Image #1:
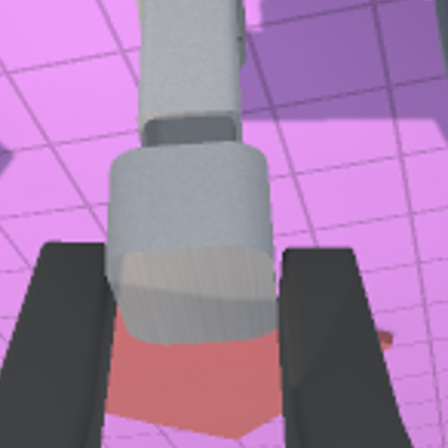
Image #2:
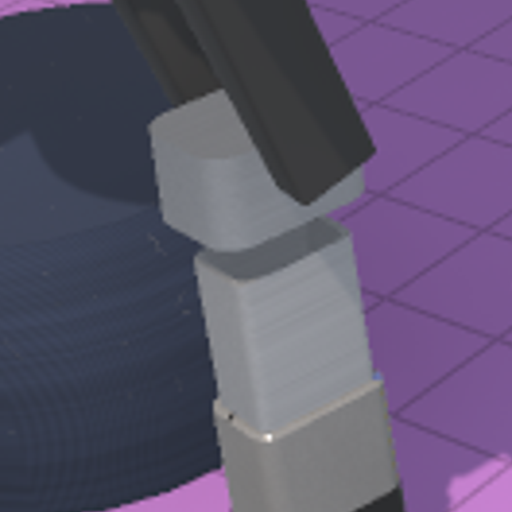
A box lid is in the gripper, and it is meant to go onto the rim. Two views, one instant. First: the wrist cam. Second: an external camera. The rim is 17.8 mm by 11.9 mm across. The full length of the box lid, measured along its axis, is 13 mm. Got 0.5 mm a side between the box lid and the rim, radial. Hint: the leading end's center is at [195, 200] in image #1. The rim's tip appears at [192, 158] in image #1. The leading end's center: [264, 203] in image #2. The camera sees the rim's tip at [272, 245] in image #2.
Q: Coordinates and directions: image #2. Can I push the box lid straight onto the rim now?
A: No. Turn the box lid 3° clockwise, as seen from its tail end. Then push it straight on.
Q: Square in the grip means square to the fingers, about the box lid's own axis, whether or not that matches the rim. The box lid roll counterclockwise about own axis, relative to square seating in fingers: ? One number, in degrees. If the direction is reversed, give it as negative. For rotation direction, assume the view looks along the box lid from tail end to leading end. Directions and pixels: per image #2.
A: +6
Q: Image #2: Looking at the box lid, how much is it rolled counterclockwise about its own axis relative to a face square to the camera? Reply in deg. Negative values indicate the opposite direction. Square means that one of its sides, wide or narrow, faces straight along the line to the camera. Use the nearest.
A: +32
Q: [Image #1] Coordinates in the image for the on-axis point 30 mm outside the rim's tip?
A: [192, 392]
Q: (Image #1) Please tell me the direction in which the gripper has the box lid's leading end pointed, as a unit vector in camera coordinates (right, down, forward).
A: [0.01, -0.74, 0.67]
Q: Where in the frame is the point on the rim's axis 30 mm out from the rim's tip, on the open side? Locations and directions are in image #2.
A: [235, 35]
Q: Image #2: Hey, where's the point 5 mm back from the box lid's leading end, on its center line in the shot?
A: [259, 168]
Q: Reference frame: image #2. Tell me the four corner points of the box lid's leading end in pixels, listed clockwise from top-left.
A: [149, 216], [298, 150], [378, 191], [227, 260]
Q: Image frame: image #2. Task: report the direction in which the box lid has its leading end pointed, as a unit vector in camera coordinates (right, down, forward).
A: [0.08, 0.93, 0.37]
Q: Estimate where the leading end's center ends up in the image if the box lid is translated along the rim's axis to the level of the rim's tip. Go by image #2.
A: [271, 244]
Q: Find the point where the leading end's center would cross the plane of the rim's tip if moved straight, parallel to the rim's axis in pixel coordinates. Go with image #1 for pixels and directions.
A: [194, 158]
